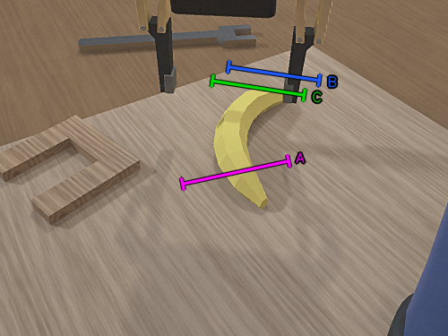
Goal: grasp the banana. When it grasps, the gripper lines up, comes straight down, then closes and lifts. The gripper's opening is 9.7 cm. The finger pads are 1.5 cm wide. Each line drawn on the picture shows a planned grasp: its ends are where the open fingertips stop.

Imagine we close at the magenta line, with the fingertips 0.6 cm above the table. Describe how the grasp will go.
It's held firmly, and lifts cleanly.
